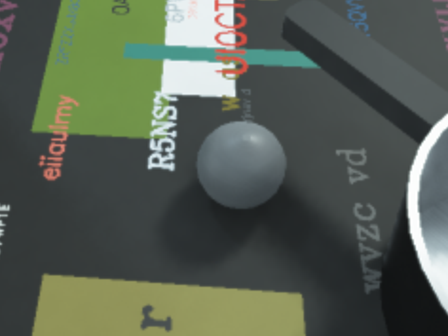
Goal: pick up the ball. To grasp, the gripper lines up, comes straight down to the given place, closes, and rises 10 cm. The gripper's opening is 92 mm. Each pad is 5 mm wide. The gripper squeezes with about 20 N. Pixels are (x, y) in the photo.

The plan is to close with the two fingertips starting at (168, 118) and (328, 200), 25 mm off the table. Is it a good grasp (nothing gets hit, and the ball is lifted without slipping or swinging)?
Yes.
